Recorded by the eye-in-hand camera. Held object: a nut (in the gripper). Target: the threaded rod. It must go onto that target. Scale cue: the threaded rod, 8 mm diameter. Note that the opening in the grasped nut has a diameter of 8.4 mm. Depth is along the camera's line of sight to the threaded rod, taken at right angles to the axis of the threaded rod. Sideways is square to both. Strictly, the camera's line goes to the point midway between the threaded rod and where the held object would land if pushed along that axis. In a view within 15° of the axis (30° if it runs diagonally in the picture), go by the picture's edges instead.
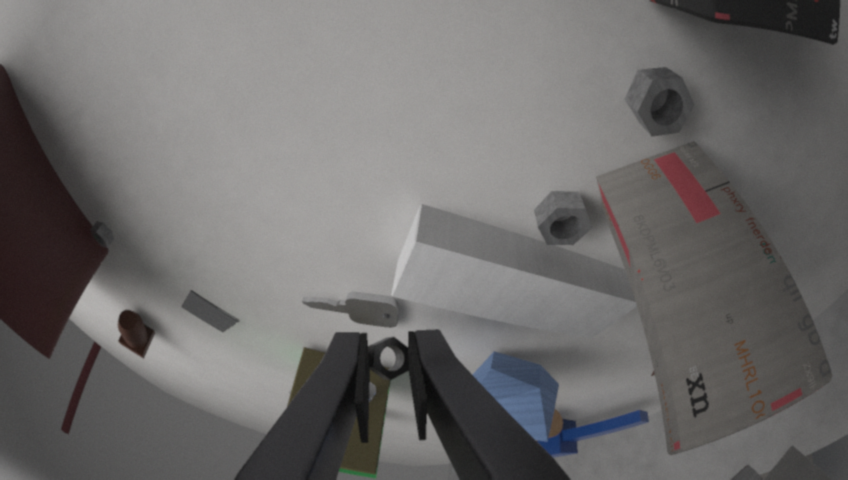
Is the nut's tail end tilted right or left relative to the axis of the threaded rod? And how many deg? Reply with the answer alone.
right, 20°
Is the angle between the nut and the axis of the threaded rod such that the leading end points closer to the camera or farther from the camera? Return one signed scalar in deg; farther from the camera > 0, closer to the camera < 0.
11
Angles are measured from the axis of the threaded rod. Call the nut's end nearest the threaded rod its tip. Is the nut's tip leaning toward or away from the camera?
It's leaning away from the camera.
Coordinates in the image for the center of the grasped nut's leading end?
(384, 358)
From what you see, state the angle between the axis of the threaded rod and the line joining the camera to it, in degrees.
15°
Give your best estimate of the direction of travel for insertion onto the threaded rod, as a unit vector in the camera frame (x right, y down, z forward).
[-0.27, 0.64, 0.72]
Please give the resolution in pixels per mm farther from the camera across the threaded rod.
1.9
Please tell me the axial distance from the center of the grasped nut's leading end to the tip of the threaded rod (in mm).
49.5 mm
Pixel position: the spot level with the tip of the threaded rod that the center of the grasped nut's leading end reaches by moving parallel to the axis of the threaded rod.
(368, 390)
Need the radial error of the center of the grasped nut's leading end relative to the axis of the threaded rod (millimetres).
0.7 mm
